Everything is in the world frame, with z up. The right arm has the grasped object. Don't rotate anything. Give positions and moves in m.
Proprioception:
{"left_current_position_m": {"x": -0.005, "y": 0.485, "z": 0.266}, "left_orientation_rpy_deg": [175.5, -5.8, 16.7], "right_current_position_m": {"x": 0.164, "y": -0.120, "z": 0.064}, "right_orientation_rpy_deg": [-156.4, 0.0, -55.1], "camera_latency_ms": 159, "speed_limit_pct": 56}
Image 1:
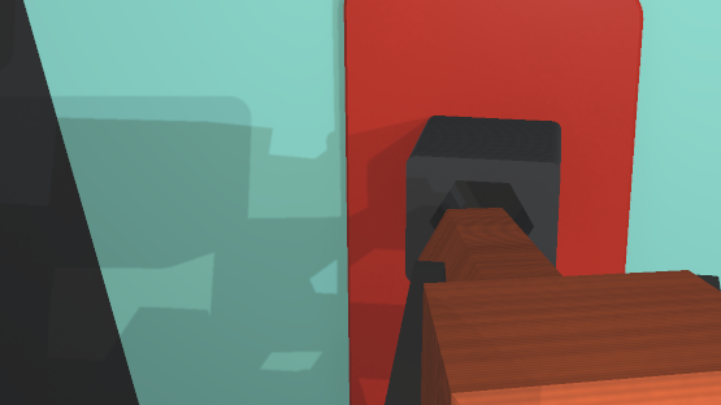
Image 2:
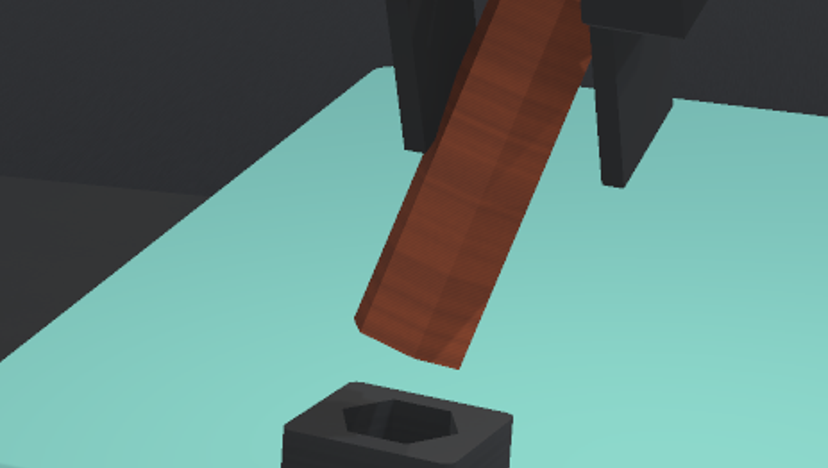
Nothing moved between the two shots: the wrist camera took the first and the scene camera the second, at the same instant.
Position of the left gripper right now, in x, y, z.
{"x": -0.005, "y": 0.485, "z": 0.266}
